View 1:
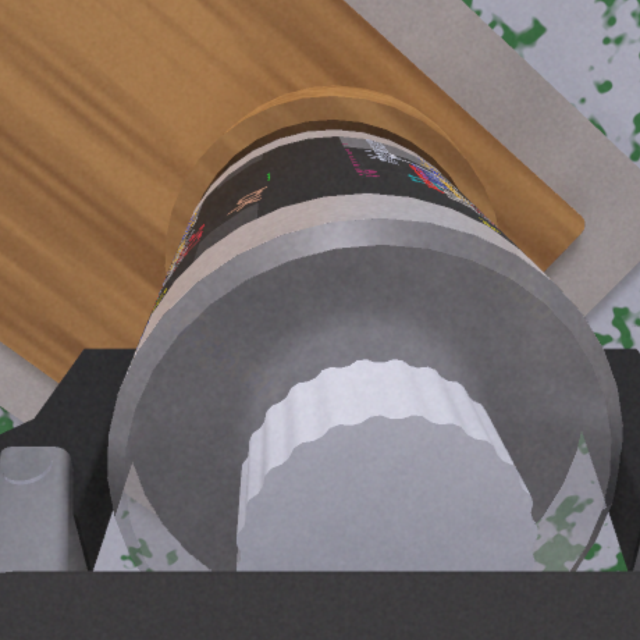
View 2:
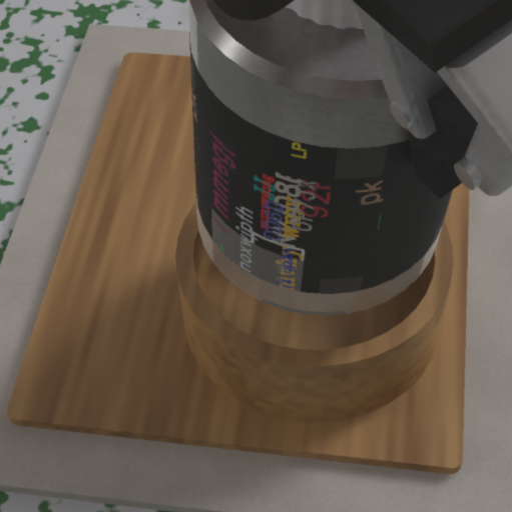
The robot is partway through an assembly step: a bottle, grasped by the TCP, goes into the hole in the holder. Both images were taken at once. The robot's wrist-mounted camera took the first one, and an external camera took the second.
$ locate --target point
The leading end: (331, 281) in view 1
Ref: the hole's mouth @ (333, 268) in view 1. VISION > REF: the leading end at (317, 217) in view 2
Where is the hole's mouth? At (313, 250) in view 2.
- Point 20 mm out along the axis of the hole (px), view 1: (329, 302)
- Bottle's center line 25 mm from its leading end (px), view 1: (342, 331)
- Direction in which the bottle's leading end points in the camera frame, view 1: [-0.09, -0.32, 0.94]
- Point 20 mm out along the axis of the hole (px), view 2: (315, 190)
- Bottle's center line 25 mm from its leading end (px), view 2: (326, 142)
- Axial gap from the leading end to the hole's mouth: 10.8 mm
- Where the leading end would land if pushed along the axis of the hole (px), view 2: (316, 248)
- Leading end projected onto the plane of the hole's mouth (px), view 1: (333, 264)
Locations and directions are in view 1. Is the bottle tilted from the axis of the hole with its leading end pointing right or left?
Left
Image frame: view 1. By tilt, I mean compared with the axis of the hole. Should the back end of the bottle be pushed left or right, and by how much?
Left, 5°
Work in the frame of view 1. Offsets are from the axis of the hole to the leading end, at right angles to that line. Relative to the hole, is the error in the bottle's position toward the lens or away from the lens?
Toward the lens
